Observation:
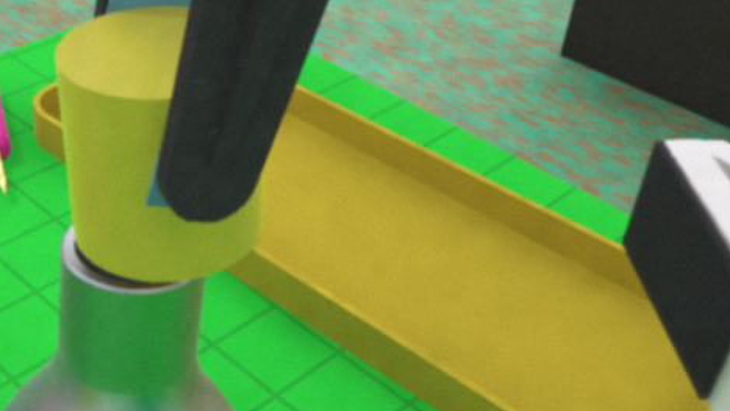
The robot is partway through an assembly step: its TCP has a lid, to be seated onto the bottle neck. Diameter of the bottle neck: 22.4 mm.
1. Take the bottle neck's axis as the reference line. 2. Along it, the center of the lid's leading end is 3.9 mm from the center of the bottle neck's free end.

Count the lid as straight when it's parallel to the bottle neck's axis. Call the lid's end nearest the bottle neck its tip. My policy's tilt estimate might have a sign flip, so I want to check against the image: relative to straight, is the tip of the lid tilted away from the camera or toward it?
The tip is tilted away from the camera.

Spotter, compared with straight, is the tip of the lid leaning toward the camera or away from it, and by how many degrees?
Away from the camera, 2°

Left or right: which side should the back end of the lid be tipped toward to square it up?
Right

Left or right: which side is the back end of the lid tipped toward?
Left

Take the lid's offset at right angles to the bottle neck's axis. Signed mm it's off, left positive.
-4.8 mm

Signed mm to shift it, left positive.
4.8 mm

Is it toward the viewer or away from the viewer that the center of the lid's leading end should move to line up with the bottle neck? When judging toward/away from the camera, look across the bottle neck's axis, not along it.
Toward

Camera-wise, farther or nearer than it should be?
Farther
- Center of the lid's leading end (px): (168, 224)
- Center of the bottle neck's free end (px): (134, 246)
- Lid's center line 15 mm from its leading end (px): (164, 138)
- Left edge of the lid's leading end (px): (74, 225)
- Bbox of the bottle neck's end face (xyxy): [63, 207, 205, 289]
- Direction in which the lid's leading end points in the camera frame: [0.02, 0.84, 0.54]
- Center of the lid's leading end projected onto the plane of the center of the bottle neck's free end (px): (166, 245)
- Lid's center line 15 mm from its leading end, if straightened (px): (175, 137)
